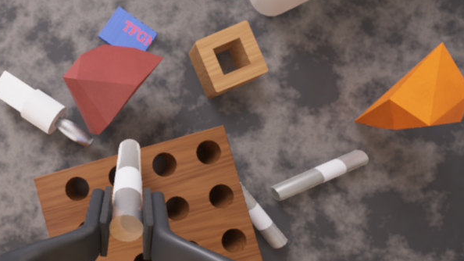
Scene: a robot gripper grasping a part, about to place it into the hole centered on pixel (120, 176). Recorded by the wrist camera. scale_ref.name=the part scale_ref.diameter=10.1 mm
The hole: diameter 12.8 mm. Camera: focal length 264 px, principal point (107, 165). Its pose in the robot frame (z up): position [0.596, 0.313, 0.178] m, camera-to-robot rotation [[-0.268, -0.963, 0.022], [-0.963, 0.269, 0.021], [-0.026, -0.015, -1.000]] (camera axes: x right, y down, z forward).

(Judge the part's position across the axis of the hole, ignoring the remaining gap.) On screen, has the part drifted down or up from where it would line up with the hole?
Up
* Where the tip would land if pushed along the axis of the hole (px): (128, 149)
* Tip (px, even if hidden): (129, 148)
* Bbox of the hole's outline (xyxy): [108, 164, 132, 188]
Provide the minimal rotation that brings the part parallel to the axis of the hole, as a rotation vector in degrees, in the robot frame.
[11, 26, 0]
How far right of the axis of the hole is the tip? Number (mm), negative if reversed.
4.2
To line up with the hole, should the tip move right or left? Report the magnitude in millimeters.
Left, 4.2 mm
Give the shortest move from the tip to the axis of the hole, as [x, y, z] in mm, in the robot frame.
[-12.7, 7.9, 0.0]
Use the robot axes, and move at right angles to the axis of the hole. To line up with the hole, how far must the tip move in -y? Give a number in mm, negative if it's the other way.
-7.9
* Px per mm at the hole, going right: 1.9
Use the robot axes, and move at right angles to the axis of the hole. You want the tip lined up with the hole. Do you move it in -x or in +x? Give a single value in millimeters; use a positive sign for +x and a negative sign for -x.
-12.7
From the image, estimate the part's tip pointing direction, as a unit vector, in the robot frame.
[0.44, -0.19, -0.88]
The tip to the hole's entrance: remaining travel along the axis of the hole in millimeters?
Unclear from nearly end-on: roughly 1 to 16 mm. A side view would help.
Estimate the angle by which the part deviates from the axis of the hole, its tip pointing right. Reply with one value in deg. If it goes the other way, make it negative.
3.8
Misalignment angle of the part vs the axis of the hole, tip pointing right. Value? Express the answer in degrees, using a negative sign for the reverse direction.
3.8
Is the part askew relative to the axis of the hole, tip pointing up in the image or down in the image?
Up
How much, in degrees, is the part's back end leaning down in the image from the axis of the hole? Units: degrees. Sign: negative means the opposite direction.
28.1
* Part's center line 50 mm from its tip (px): (127, 209)
